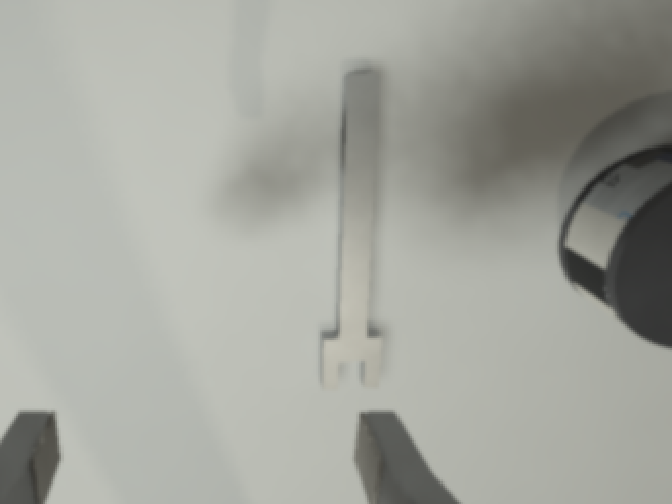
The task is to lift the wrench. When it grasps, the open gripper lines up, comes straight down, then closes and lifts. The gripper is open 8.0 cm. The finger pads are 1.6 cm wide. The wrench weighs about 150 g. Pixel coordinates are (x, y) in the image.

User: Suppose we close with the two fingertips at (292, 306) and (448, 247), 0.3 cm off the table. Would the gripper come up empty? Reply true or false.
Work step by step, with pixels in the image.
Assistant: Way in: clear.
The fingers overlap it by 0.4 cm from their tips.
Width at the pads: 1.8 cm
Once gripped, the pads press on it head-on.
Weight: about 150 g
Center of mass: (353, 259), 1.3 cm horizontally from the middle of where it's gripped
The pads can hold that.
Answer: false
